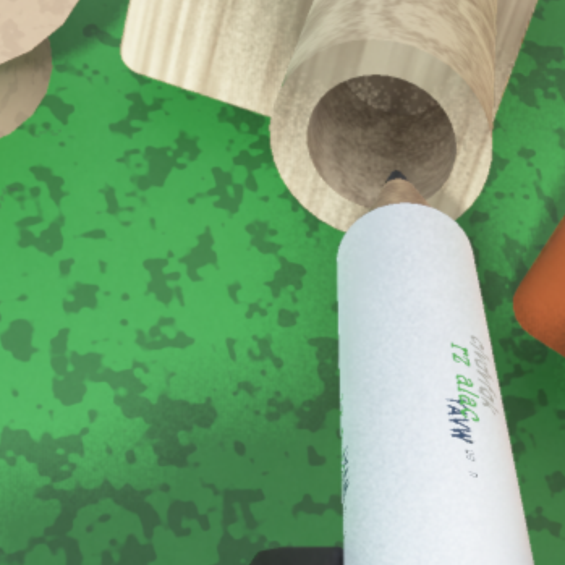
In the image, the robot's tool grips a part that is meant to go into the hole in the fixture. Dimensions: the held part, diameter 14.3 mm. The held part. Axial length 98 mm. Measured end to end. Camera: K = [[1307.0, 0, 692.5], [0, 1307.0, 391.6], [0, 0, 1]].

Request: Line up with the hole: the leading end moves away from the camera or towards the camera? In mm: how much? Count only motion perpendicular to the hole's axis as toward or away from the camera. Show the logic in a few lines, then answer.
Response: Leading end at (396, 175), hole at (382, 144)
Gap along the axis ≈ 1.5 mm
Pushed straight in, it lands at (397, 170)
Its miss has a component of 22.0 px away from the camera
Scale that way ≈ 7.56 px/mm
Offset = 22.0 / 7.56 = 2.9 mm
=> 2.9 mm towards
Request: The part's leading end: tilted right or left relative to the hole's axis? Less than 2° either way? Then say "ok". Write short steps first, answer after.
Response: Leading end at (396, 175)
50 mm back along its center line: (422, 415)
If it were straight, that would be at (354, 421)
The difference has a component of 65.6 px right
At about 11.43 px/mm, that's 65.6 / 11.43 = 5.7 mm
Its back end leans asin(5.7 / 50) = 7° that way, so its leading end points left
=> left
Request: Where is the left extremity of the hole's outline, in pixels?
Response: (307, 128)
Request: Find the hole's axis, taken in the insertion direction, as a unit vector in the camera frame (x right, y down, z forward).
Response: [-0.11, -0.57, 0.81]
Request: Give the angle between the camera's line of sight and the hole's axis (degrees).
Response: 25
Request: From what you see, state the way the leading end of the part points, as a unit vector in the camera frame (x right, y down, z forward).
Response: [-0.23, -0.56, 0.79]
